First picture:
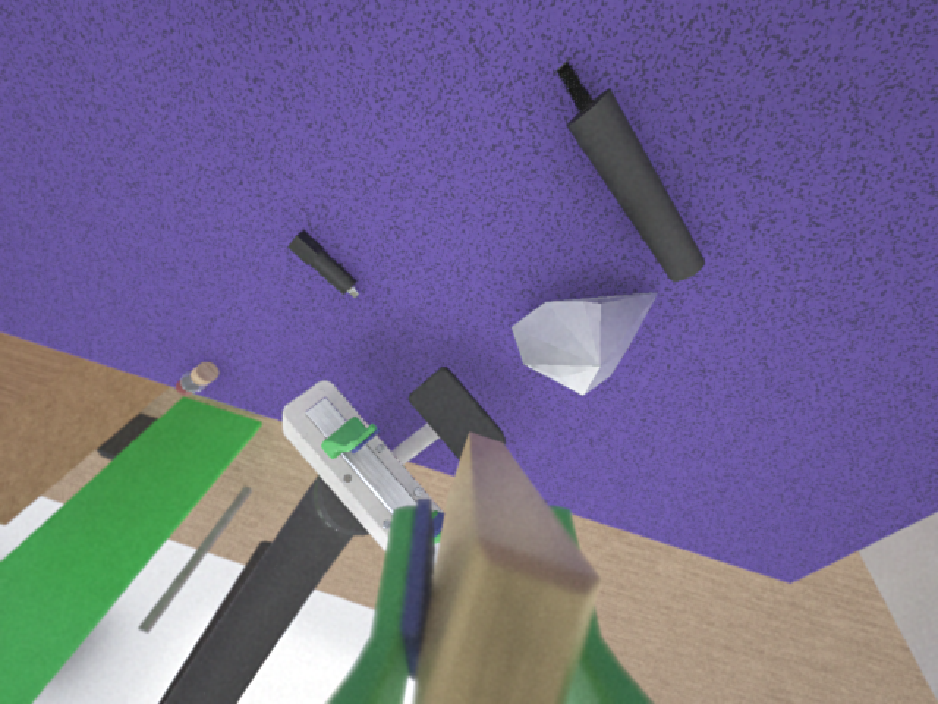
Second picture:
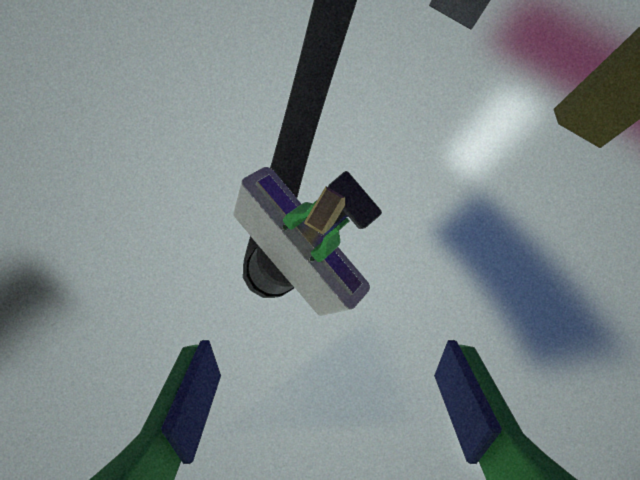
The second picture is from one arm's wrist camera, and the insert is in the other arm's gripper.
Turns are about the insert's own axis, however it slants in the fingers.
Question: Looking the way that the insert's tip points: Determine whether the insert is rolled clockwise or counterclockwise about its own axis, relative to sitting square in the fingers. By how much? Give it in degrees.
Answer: Clockwise, 18 deg

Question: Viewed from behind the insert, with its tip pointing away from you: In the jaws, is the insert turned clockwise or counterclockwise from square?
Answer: Clockwise

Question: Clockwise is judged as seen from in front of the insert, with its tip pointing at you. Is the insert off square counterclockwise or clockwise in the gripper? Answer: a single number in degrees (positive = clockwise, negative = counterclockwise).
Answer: -18

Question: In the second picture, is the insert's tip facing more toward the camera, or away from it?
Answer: Toward
